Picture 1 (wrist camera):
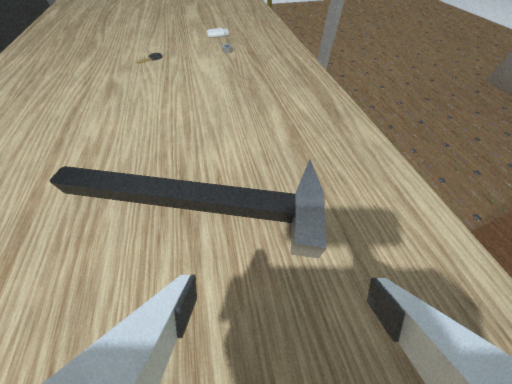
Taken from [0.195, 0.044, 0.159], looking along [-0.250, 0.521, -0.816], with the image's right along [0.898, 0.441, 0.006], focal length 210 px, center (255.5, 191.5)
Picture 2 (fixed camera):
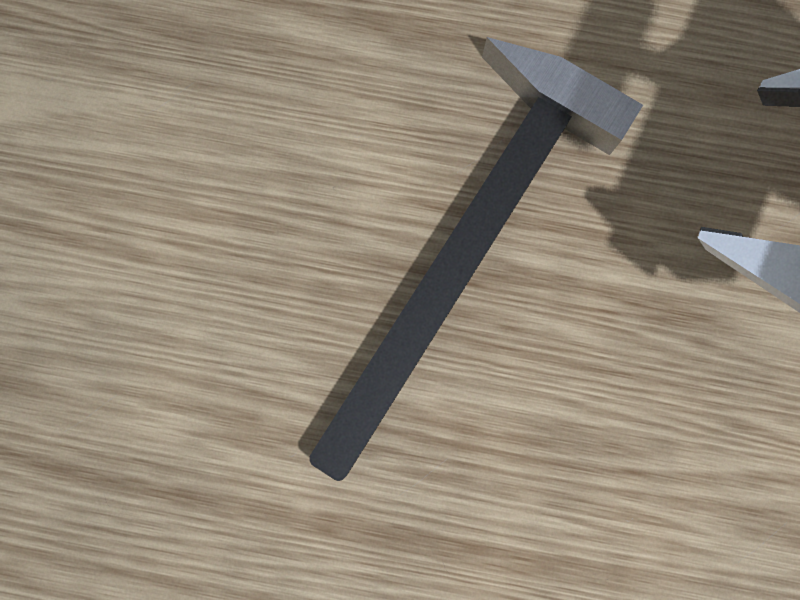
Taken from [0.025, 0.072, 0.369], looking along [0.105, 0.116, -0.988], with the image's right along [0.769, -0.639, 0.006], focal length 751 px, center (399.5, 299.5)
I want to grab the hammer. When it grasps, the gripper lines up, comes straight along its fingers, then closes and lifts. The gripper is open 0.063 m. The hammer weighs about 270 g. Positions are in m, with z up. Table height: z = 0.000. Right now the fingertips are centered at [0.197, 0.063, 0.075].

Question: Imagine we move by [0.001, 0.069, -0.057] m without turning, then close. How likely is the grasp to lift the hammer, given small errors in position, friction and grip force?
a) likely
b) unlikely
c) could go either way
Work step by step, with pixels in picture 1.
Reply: Open fingertips: [267, 214] and [350, 215]
Their height above the table: 0.019 m
Way in: clear.
The fingers overlap it by 0.011 m from their tips.
Width at the pads: 0.022 m
Once gripped, the pads press on it about 10° from head-on.
Weight: about 270 g
Center of mass: [286, 208]
The pads can hold that.
Answer: a

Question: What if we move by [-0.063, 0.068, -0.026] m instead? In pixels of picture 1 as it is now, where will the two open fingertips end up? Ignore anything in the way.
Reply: [188, 159] and [276, 160]
